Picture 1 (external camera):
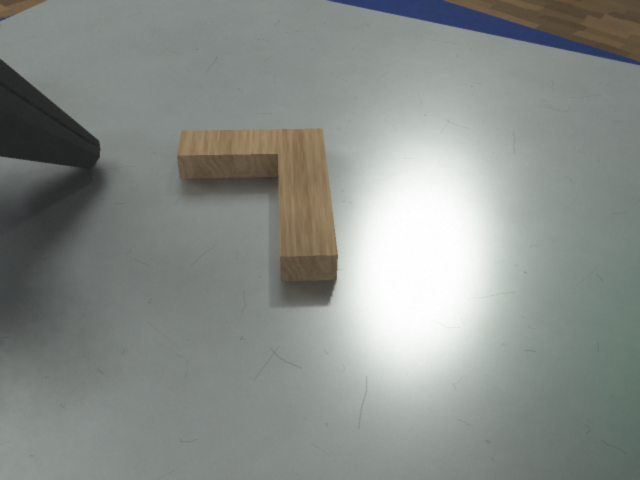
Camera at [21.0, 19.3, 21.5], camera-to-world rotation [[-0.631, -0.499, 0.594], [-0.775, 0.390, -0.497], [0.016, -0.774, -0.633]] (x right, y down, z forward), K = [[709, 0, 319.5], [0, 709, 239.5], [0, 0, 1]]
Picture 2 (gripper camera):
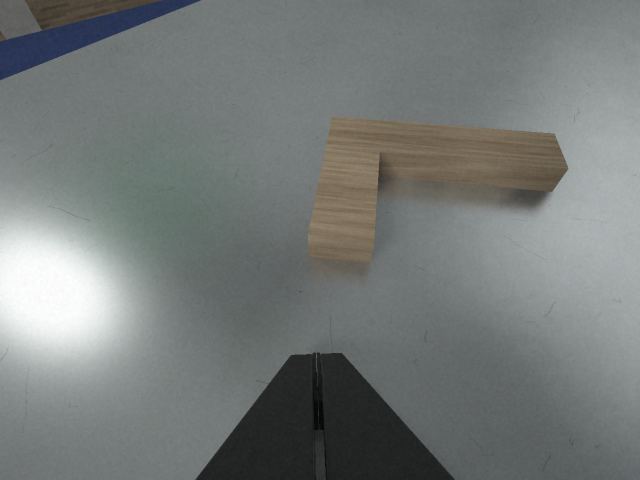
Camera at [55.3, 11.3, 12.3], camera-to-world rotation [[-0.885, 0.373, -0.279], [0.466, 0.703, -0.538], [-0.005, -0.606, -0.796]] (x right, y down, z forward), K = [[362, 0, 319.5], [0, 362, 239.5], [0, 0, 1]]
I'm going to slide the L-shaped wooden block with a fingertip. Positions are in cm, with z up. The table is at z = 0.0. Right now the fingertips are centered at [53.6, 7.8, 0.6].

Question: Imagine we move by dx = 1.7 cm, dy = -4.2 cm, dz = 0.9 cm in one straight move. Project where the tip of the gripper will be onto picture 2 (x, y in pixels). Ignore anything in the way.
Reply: [219, 272]

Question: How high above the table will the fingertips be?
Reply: 1.5 cm

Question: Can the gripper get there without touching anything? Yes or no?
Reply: Yes

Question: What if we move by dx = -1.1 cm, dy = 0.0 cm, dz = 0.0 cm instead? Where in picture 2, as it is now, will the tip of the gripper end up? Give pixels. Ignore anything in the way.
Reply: [347, 348]

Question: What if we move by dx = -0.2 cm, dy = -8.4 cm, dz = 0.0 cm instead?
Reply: [234, 195]
